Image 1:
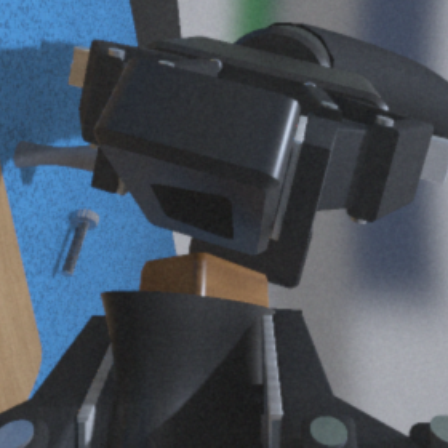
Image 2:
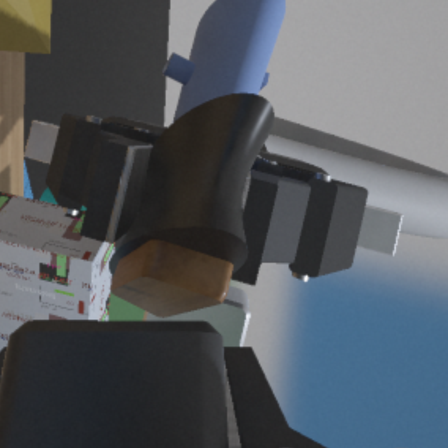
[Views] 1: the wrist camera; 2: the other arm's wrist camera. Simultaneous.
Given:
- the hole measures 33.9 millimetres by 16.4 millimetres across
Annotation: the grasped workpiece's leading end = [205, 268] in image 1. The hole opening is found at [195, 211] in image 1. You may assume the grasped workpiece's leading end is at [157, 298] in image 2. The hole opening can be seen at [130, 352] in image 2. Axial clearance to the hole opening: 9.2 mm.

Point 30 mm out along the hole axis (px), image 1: [137, 379]
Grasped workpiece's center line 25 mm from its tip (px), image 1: [198, 421]
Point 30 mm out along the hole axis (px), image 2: [138, 210]
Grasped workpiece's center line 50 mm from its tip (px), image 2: [213, 107]
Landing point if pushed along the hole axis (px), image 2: [155, 348]
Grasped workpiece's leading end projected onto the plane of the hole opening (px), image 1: [219, 223]
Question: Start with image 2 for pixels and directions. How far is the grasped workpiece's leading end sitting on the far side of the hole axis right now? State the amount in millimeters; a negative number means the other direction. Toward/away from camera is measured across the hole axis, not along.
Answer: -4
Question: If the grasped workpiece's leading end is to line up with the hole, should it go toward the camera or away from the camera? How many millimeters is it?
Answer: Away, 4 mm
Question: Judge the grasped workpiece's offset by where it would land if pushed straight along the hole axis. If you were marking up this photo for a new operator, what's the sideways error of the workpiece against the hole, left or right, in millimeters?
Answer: Right, 5 mm
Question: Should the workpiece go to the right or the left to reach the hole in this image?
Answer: The left
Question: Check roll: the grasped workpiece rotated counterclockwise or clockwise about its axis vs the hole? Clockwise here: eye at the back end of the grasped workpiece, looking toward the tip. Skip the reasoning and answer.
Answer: Counterclockwise
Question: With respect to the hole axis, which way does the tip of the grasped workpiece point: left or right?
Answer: Left
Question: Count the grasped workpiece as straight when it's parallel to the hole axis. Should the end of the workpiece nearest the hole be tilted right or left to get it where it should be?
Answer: right
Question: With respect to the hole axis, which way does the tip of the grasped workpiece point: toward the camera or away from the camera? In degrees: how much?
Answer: Away, 1 degree
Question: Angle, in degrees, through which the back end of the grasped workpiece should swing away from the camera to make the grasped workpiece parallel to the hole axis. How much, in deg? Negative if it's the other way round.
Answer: 1
